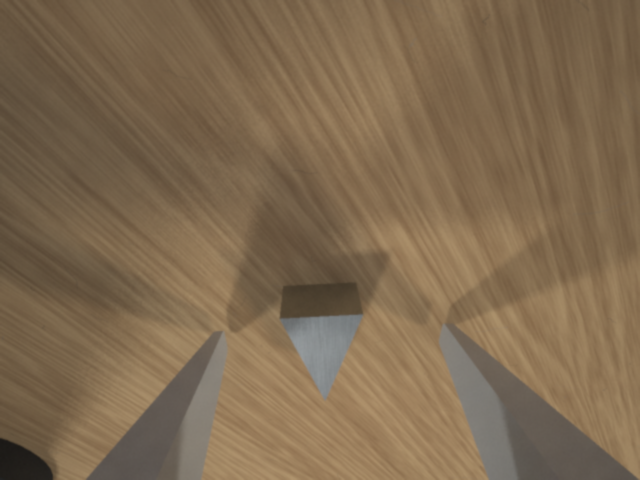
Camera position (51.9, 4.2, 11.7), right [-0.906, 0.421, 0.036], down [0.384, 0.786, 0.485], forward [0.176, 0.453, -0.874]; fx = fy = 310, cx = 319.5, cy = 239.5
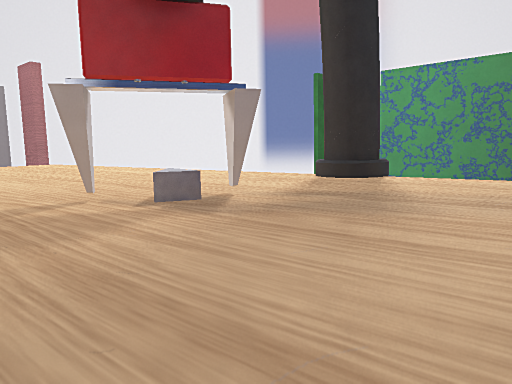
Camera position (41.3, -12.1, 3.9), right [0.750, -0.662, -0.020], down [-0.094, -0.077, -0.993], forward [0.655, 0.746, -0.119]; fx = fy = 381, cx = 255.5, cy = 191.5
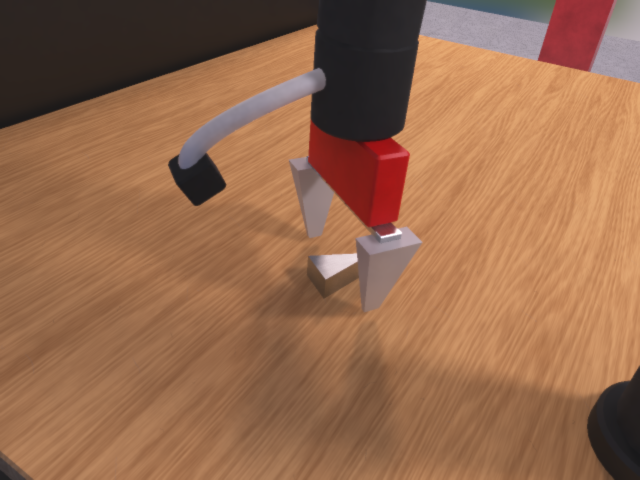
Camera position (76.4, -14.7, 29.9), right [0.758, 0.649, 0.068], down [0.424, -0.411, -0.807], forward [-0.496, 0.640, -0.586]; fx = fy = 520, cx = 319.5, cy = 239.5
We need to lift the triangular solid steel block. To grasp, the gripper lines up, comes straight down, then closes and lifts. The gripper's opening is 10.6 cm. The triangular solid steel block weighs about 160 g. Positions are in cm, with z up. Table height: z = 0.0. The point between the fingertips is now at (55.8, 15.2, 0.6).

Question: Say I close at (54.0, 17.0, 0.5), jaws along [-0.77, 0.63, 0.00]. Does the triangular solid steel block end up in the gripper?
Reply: Yes.
